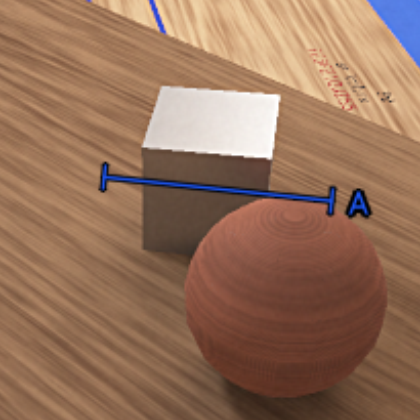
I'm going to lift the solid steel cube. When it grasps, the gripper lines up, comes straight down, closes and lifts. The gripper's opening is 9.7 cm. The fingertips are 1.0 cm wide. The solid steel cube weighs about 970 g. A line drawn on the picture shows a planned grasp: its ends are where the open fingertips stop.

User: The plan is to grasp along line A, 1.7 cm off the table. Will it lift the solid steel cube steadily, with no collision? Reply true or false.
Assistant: true
